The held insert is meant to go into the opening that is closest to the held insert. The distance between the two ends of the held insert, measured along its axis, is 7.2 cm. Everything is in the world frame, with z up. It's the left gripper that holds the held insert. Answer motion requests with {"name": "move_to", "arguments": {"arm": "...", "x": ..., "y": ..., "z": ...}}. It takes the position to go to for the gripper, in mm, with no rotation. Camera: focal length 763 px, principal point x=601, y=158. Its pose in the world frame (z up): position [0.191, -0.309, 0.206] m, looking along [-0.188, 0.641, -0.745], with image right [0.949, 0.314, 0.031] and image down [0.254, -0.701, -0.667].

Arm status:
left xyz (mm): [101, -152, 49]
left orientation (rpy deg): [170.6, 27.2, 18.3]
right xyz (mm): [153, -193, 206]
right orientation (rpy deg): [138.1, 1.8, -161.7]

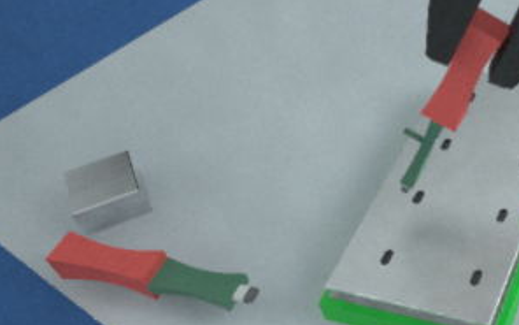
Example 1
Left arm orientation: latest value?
[170.6, 27.2, 18.3]
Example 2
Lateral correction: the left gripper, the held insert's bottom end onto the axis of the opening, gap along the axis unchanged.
{"name": "move_to", "arguments": {"arm": "left", "x": 100, "y": -146, "z": 49}}
